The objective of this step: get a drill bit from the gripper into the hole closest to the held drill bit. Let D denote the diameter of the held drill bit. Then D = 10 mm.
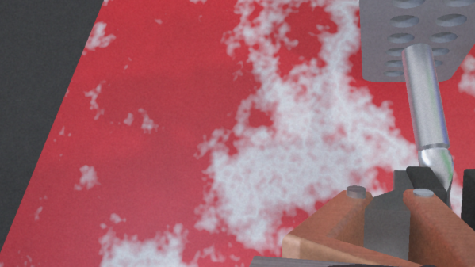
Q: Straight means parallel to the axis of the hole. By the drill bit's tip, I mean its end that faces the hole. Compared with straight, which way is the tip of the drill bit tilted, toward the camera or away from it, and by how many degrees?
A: Away from the camera, 8°

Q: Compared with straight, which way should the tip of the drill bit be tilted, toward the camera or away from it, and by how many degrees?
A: Toward the camera, 8°

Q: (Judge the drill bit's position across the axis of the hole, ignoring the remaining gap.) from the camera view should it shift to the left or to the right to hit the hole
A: to the left

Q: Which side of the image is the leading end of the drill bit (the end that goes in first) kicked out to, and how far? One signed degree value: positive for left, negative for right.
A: 8°

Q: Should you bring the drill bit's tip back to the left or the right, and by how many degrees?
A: The right, 8°
